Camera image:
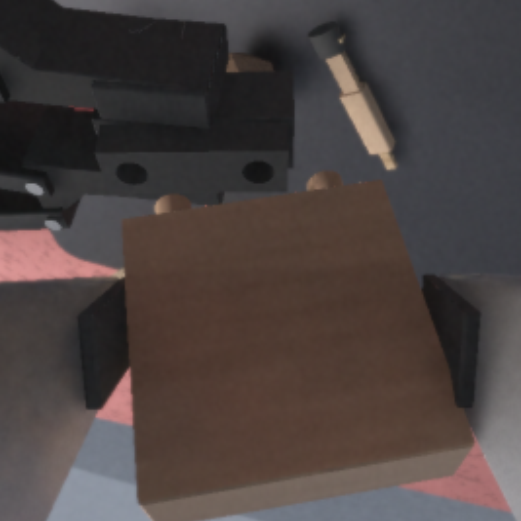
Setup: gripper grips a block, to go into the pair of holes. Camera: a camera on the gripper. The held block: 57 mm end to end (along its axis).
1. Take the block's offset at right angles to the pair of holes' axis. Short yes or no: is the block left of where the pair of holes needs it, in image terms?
No

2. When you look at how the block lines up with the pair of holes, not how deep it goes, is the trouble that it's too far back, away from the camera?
No

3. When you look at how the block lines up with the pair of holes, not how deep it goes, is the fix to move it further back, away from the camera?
Yes

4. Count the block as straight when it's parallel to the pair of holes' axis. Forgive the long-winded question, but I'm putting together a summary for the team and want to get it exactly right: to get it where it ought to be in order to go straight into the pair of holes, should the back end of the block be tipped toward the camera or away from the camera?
Away

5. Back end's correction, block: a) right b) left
b

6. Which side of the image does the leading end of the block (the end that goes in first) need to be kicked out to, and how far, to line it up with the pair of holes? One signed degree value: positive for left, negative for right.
-9°
